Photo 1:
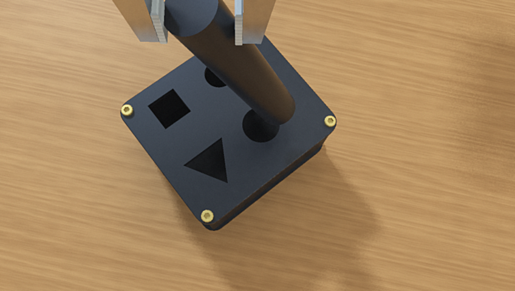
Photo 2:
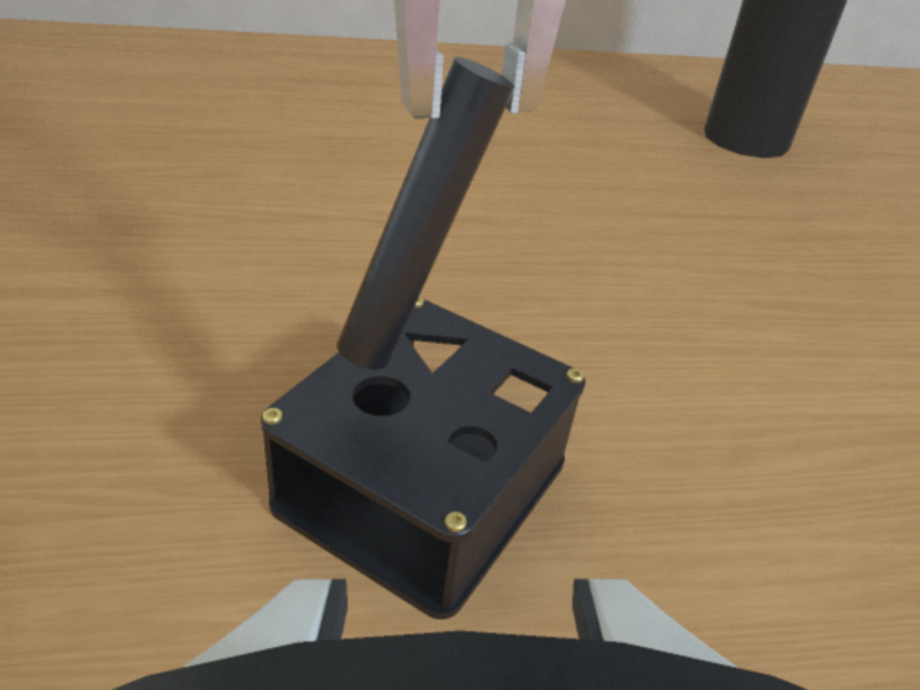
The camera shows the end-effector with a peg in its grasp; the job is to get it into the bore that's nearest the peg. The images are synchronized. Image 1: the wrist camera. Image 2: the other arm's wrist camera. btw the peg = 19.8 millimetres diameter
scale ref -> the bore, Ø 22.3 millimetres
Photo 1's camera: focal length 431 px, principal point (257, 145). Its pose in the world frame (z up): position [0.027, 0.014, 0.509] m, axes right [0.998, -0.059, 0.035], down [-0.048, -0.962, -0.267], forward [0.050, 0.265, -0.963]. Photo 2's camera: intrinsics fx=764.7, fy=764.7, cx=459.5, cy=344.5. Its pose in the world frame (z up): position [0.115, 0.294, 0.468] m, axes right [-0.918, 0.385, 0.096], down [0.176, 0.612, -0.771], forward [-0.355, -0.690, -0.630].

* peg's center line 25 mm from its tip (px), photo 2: (388, 294)
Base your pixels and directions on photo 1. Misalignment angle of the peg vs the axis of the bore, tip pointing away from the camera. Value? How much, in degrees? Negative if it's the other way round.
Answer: +5.8
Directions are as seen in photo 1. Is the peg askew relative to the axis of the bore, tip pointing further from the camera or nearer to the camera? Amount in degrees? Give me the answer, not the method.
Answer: further, 5.8 degrees
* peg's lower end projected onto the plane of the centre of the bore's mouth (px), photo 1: (274, 122)
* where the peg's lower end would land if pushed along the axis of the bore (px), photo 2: (362, 402)
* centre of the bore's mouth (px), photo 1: (261, 124)
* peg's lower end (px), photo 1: (277, 107)
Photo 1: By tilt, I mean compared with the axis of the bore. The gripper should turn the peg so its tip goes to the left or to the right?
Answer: So the tip goes to the left.
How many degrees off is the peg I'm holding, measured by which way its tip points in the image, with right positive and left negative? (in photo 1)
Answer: 19.4°
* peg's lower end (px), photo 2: (363, 352)
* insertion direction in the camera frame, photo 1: [-0.04, 0.27, 0.96]
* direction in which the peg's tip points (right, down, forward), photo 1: [0.31, 0.22, 0.92]
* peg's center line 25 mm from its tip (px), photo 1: (263, 92)
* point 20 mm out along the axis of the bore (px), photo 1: (262, 113)
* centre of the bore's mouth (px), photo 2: (381, 395)
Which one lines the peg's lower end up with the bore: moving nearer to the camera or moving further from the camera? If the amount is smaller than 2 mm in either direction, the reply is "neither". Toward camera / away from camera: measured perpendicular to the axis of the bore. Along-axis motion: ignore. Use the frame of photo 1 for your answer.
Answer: nearer
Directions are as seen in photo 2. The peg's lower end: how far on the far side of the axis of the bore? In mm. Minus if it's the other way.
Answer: -3.7
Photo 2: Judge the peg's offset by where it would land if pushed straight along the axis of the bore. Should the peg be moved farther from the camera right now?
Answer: Yes
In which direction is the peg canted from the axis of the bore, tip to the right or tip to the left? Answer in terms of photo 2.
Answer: left
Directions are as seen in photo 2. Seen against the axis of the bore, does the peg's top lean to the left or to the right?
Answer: right
